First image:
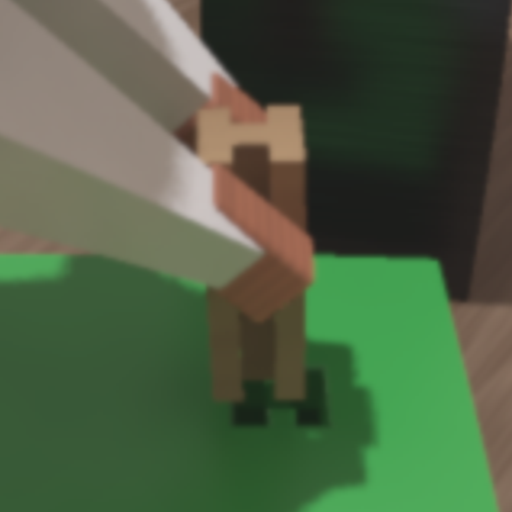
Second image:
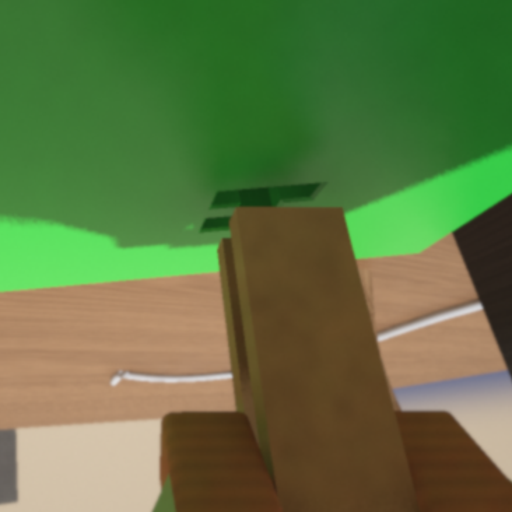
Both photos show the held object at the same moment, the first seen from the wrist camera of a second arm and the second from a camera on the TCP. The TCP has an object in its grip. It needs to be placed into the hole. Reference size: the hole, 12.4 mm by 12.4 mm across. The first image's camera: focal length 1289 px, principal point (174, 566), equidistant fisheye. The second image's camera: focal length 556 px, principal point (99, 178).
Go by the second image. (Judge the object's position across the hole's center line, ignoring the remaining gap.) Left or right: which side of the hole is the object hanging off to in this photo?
right
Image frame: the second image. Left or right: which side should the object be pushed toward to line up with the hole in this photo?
left
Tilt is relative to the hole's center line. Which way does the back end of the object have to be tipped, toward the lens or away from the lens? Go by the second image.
Away from the lens
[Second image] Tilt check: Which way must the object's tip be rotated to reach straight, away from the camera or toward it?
The tip must be rotated 5.2° toward the camera.
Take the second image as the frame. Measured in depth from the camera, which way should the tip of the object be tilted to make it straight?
Toward the camera
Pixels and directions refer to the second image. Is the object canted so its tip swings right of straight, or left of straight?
Right
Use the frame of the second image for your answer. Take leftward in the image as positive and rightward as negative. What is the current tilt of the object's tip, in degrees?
-3.6°
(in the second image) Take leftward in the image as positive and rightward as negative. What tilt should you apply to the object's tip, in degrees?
3.6°
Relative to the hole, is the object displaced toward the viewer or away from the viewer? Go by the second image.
Toward the viewer
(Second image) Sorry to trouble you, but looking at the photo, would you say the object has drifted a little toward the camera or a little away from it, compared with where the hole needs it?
toward
